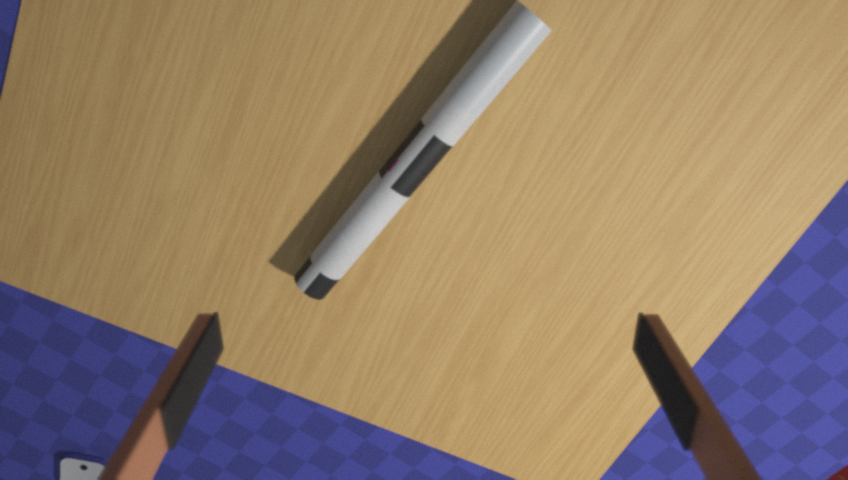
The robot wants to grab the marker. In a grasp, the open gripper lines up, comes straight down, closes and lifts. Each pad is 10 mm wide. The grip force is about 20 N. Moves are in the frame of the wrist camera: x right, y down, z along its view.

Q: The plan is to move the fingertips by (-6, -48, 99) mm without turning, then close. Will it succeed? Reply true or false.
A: false

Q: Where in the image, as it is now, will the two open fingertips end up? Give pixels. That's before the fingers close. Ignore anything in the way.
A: (289, 166) and (530, 166)

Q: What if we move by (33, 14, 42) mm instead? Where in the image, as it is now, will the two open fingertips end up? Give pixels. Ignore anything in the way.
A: (384, 356) and (701, 357)

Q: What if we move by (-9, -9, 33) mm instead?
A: (225, 279) and (559, 279)

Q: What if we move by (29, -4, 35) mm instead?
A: (367, 299) and (696, 299)
